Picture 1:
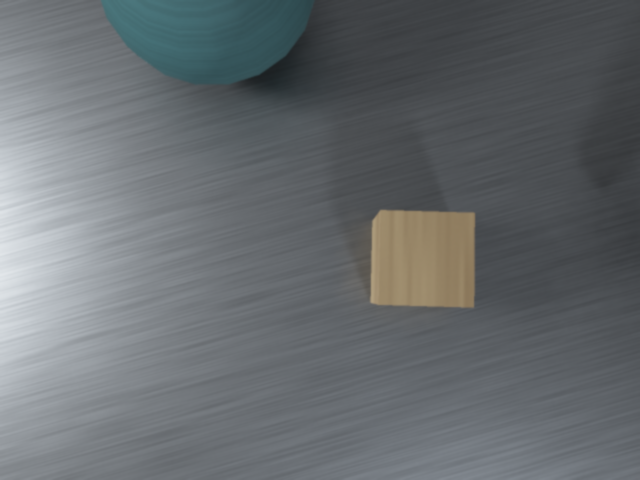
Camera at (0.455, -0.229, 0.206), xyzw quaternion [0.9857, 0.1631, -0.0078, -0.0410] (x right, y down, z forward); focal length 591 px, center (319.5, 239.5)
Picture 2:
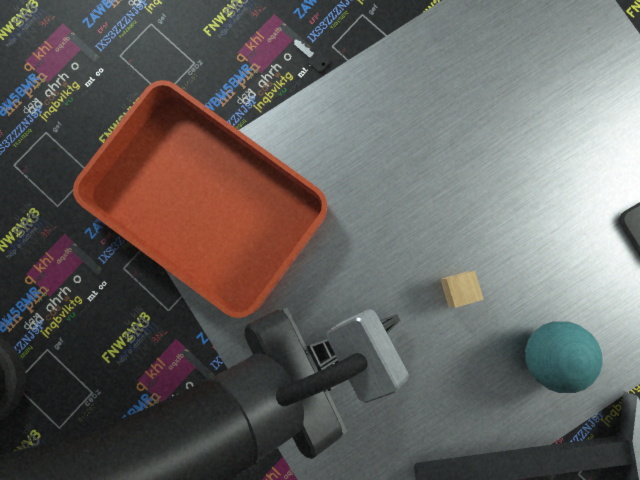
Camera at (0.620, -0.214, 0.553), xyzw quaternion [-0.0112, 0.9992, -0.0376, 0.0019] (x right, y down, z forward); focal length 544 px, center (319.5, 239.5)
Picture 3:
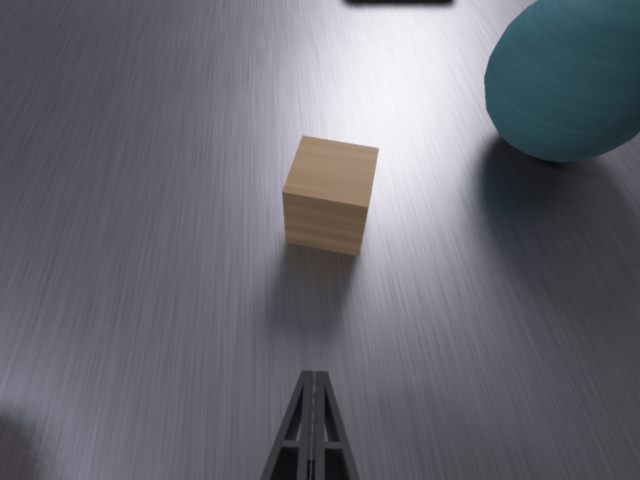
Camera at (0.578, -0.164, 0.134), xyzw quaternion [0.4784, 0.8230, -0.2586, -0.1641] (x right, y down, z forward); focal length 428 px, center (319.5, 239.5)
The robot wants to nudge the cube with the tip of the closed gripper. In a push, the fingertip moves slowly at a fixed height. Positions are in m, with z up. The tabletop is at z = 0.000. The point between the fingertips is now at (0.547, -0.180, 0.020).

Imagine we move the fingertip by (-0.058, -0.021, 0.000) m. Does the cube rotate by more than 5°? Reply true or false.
true

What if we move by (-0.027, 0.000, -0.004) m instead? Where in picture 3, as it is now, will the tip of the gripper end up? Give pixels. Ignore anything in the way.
(358, 311)

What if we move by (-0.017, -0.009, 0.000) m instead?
(314, 318)

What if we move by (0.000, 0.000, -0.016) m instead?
(313, 402)

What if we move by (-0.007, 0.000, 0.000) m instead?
(326, 363)

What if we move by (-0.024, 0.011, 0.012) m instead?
(396, 312)

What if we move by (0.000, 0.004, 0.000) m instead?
(327, 392)
